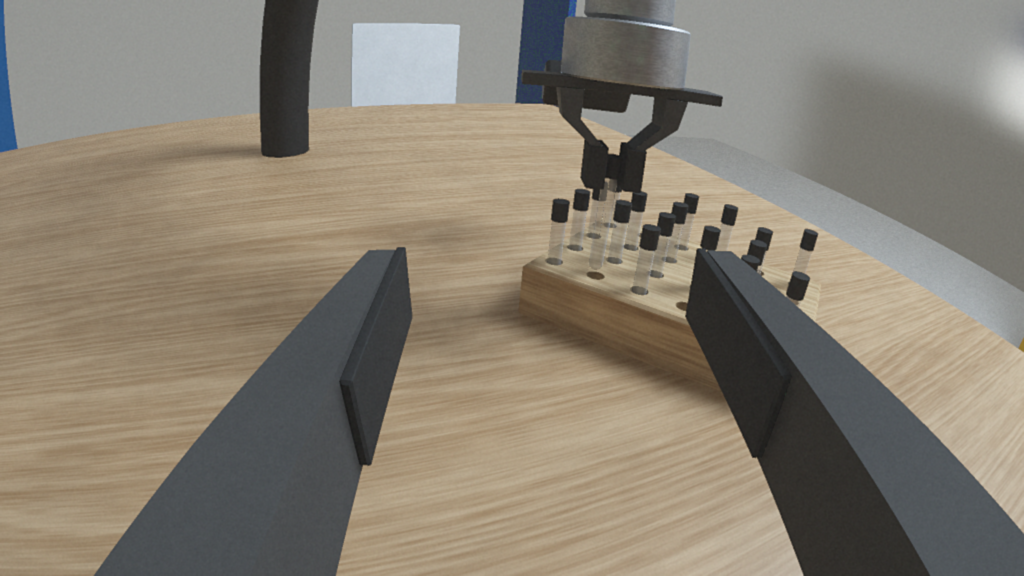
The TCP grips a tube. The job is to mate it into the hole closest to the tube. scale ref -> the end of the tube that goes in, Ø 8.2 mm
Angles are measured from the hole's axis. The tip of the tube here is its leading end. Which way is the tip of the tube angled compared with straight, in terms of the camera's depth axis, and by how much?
Away from the camera, 2°
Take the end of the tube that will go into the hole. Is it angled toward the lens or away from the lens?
Away from the lens
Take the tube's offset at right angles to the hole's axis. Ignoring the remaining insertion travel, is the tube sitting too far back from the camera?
Yes.
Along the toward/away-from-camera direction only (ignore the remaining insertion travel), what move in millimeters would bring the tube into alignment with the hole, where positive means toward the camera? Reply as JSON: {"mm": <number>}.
{"mm": 4}
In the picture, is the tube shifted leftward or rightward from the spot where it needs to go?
It's shifted leftward.
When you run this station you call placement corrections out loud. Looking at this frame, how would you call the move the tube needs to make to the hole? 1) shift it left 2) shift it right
2
